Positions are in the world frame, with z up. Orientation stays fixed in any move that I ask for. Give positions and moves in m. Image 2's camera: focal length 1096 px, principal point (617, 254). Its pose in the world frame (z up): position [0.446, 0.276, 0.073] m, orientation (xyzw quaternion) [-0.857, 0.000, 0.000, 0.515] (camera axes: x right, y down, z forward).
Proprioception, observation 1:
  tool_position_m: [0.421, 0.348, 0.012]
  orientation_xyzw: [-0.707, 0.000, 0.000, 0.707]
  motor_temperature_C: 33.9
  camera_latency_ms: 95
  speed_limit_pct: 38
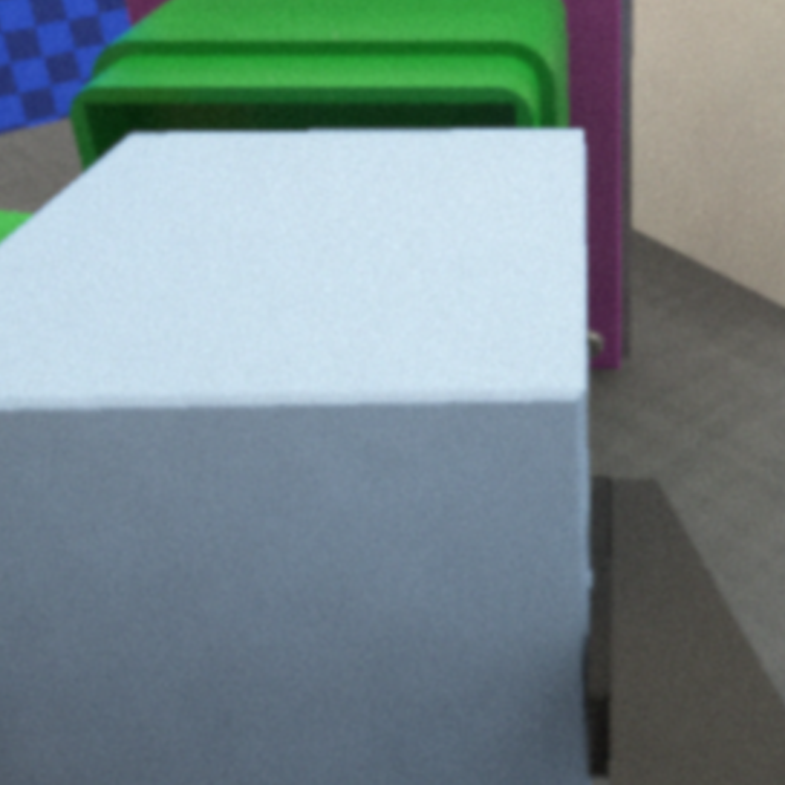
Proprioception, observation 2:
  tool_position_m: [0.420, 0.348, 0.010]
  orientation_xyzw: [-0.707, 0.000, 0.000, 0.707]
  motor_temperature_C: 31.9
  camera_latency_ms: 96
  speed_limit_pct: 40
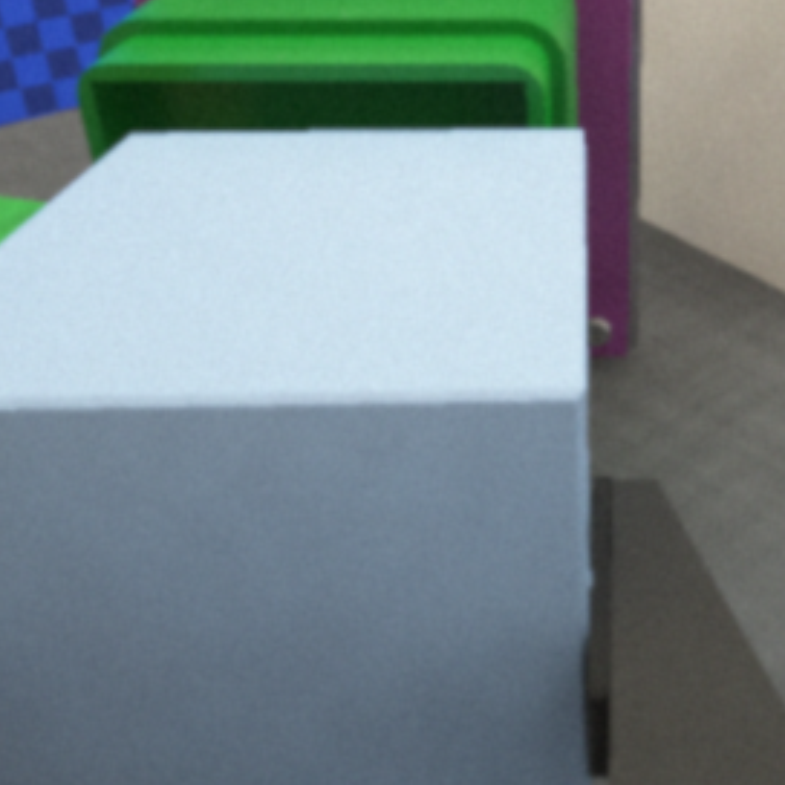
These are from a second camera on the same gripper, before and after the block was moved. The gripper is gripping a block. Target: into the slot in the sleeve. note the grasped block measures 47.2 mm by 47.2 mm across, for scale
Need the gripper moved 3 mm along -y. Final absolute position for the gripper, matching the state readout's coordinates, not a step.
[0.420, 0.345, 0.010]
